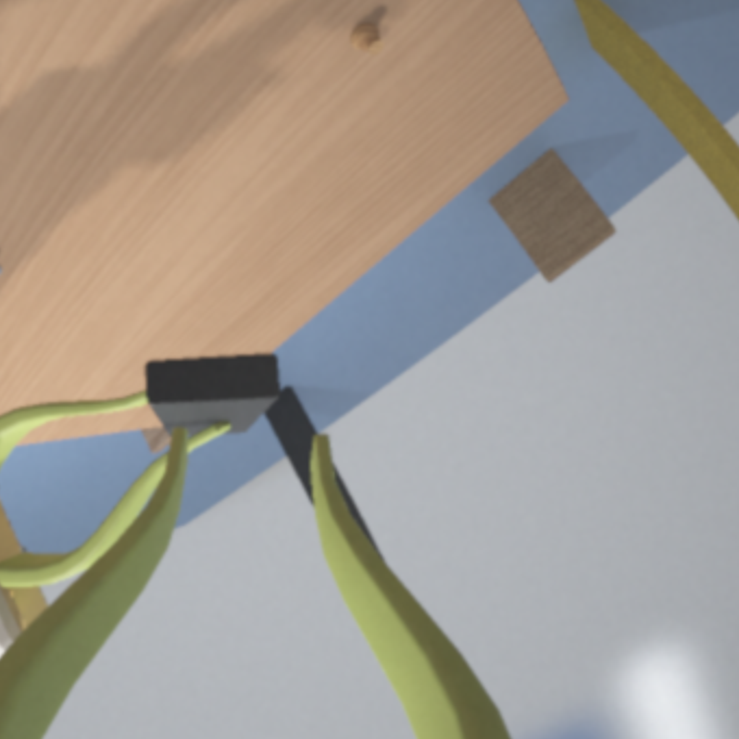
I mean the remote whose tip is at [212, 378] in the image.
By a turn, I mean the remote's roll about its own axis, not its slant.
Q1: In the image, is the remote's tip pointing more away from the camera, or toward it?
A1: Toward
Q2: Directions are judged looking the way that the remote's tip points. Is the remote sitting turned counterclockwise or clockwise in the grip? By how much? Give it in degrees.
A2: Counterclockwise, 22°
